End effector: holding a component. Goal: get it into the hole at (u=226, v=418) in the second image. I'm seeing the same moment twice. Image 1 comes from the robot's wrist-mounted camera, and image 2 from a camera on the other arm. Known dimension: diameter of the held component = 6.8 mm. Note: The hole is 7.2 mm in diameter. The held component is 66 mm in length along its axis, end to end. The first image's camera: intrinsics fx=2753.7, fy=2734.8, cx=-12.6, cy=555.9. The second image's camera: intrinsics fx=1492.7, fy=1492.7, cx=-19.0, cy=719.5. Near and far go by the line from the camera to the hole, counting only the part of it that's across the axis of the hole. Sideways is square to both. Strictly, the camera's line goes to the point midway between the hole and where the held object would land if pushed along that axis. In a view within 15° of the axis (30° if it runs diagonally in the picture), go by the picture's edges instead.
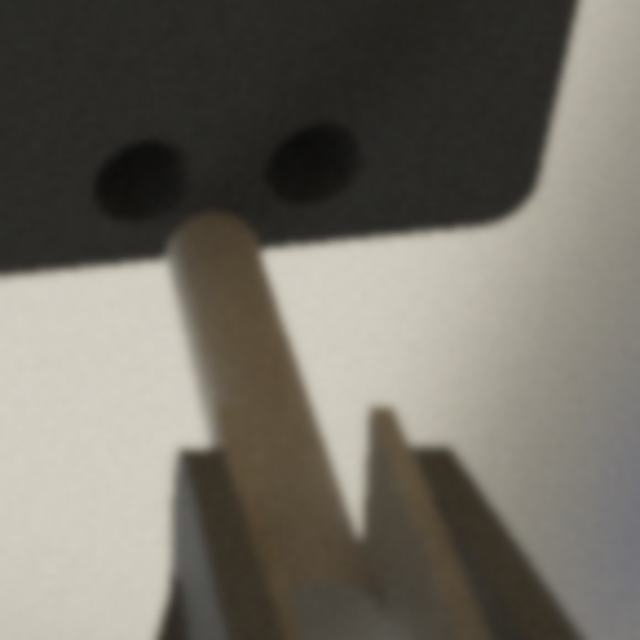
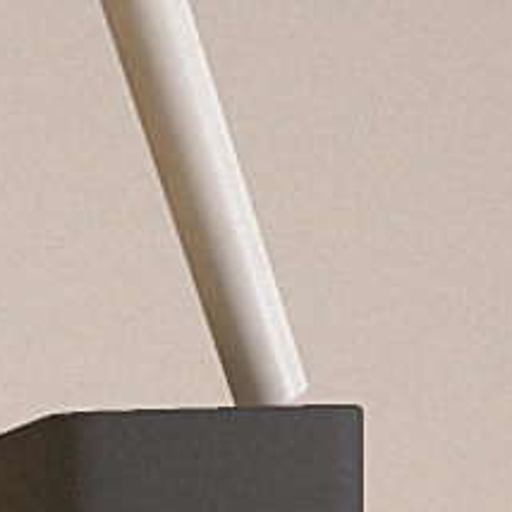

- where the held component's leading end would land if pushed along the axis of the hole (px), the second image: (271, 420)
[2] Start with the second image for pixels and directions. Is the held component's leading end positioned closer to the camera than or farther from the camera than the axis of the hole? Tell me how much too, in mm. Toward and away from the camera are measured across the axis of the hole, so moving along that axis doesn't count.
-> farther, 6.8 mm
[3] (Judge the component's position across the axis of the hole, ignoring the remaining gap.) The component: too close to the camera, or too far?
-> Too far
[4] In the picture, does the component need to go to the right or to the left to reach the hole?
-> It needs to go to the left.
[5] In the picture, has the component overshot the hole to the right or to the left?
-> It has overshot to the right.
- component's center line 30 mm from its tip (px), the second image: (165, 70)
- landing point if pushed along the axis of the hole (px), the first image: (205, 240)
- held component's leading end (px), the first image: (213, 258)
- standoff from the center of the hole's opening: 2.0 mm
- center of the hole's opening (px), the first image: (142, 182)
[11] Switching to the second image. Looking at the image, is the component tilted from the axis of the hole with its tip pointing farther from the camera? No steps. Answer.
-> yes
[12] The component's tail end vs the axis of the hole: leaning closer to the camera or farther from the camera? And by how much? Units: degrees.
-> closer, 18.7°
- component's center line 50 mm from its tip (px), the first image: (287, 520)
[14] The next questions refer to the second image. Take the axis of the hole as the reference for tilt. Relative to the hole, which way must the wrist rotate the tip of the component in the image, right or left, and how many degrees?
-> Left, 16.9 degrees
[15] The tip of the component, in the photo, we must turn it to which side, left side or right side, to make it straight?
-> left
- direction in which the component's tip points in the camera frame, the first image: [-0.01, -0.39, 0.92]
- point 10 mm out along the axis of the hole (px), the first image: (179, 269)
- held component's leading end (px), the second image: (271, 398)
